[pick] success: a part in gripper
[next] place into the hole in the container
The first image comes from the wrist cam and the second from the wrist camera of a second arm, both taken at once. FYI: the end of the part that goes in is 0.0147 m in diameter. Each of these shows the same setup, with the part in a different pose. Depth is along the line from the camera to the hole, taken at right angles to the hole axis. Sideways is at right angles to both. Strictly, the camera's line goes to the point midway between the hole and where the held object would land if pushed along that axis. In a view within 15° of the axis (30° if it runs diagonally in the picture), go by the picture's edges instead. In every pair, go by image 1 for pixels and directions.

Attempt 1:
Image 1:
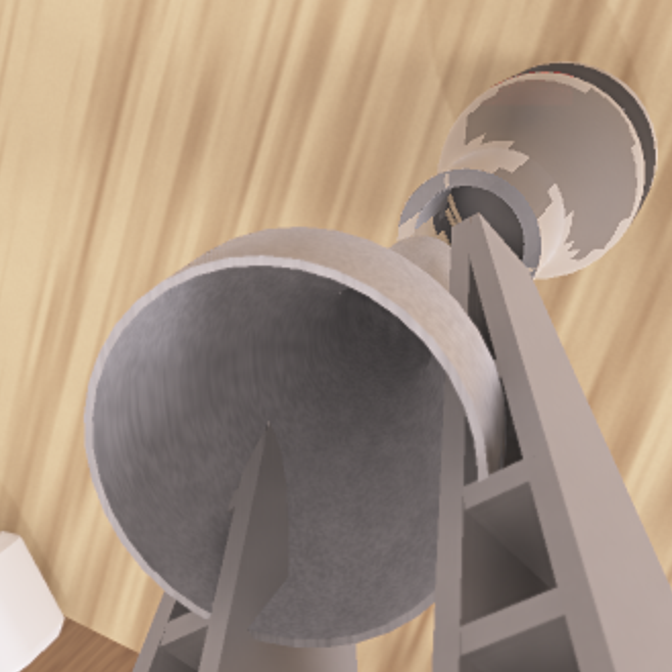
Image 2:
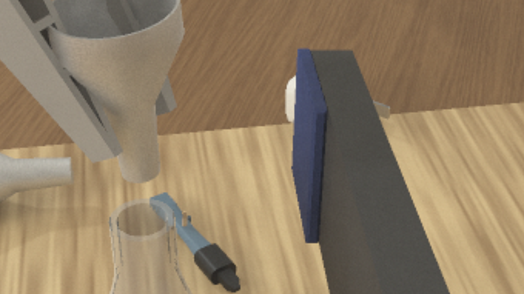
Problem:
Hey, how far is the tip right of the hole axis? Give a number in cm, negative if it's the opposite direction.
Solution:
-0.1
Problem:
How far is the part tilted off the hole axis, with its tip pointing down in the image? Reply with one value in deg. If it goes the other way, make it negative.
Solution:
-1
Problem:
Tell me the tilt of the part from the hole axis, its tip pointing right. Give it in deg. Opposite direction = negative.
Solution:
-4
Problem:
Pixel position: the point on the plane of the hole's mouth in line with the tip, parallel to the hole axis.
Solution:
[458, 248]
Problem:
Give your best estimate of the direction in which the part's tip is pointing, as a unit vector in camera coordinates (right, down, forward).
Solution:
[0.24, -0.29, 0.93]

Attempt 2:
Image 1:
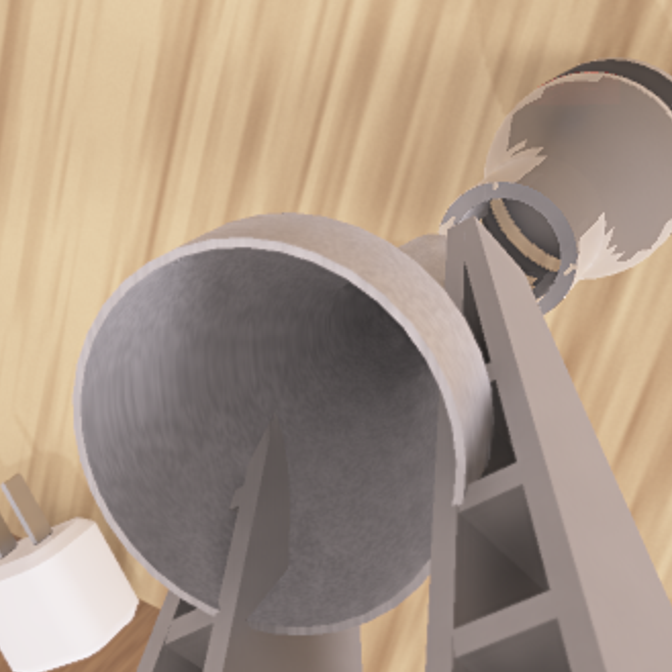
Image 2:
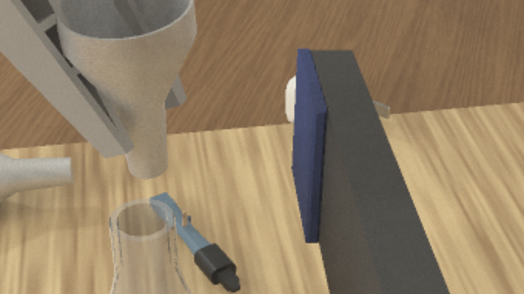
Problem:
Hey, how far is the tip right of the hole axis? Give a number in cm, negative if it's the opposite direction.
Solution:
-0.3
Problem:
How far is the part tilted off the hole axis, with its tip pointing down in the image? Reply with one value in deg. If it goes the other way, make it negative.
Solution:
+2
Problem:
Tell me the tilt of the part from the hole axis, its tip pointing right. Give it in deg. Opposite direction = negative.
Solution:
-4
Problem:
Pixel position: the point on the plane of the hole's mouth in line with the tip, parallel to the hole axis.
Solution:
[486, 236]
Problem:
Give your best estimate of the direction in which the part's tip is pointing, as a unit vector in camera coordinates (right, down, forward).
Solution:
[0.30, -0.27, 0.92]

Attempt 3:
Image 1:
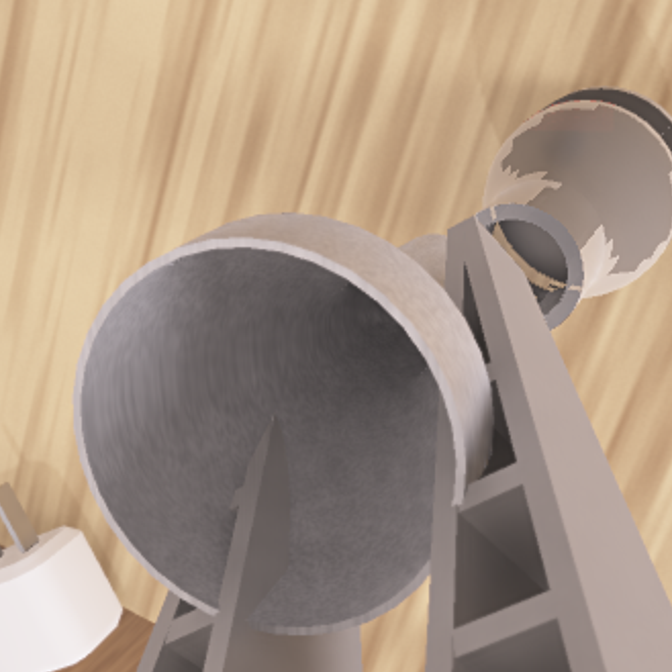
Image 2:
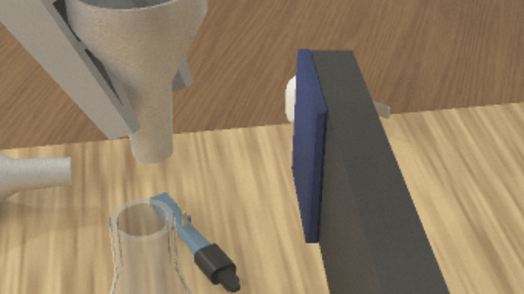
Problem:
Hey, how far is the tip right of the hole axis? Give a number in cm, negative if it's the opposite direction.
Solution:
-0.3
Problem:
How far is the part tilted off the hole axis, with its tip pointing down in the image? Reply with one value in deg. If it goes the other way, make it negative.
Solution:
+1
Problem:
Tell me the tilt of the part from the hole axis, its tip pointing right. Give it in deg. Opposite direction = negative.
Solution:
-2
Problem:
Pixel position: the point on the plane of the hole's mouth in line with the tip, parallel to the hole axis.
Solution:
[496, 225]
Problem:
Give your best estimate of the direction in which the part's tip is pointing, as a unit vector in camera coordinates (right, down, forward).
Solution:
[0.30, -0.27, 0.92]

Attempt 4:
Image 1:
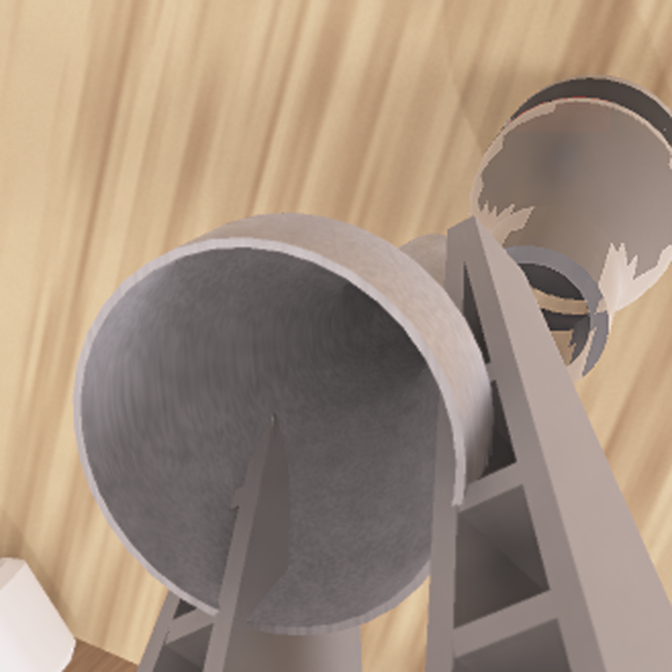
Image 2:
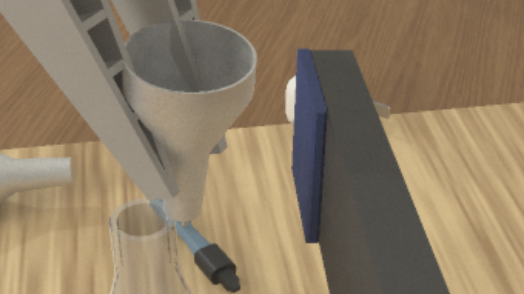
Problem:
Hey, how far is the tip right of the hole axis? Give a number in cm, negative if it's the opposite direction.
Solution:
-1.3
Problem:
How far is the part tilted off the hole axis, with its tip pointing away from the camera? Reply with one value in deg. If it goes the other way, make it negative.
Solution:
+3
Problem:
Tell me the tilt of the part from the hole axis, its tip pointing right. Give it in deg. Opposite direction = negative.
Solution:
+5
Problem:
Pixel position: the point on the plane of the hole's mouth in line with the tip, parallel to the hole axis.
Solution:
[446, 264]
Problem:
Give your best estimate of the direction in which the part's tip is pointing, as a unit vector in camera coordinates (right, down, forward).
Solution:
[0.30, -0.27, 0.92]

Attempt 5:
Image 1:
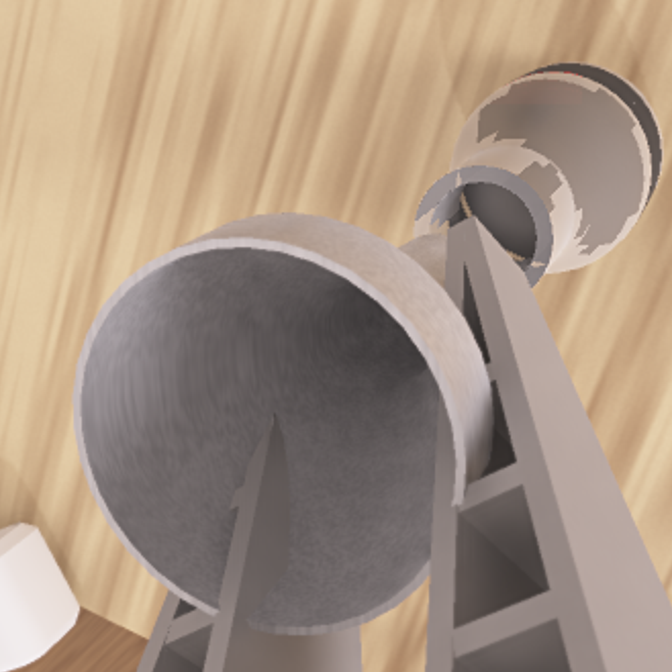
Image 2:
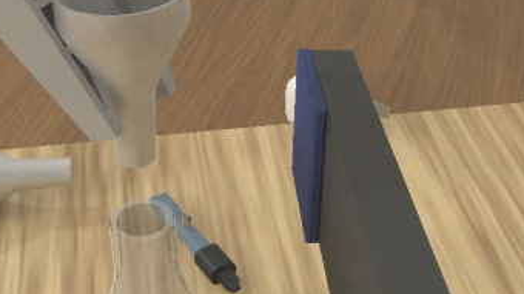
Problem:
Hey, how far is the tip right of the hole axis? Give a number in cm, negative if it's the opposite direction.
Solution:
0.0
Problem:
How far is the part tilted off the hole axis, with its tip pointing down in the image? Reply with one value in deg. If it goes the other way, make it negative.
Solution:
0
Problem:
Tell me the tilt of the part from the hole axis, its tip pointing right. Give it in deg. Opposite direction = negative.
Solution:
0
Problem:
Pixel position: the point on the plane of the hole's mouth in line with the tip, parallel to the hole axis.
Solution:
[482, 236]
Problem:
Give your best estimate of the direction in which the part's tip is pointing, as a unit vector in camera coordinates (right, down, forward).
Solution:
[0.30, -0.27, 0.92]

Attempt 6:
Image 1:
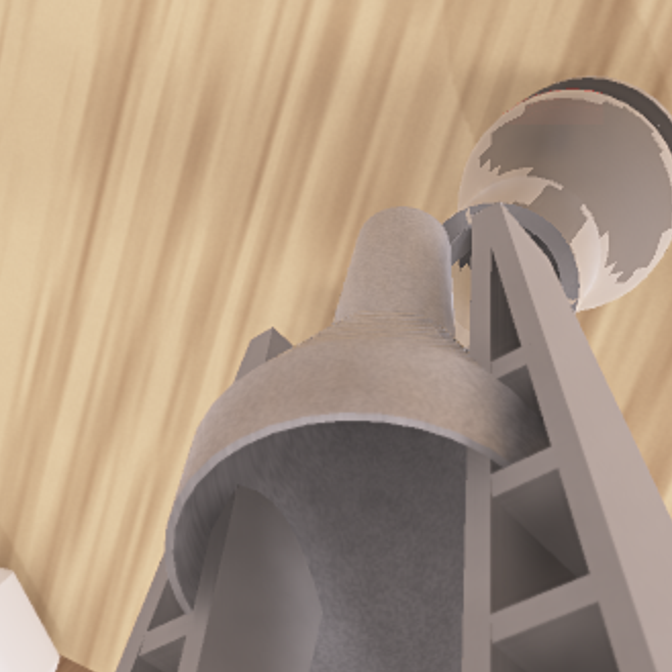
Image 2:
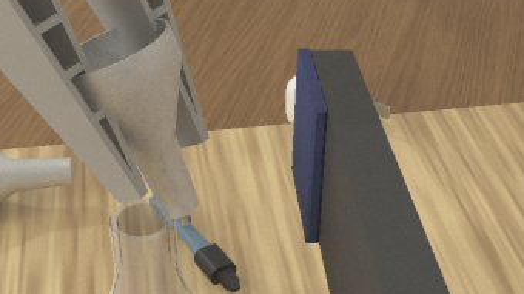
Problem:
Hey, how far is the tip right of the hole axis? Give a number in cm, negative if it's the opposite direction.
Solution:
-1.2
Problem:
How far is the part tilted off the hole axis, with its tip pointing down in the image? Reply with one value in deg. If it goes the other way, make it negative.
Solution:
-17
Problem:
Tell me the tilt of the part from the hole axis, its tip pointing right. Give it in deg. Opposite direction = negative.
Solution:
-13
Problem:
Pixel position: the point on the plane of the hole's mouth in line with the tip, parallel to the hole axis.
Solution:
[411, 240]
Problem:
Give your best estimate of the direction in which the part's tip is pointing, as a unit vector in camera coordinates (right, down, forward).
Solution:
[0.06, -0.55, 0.83]
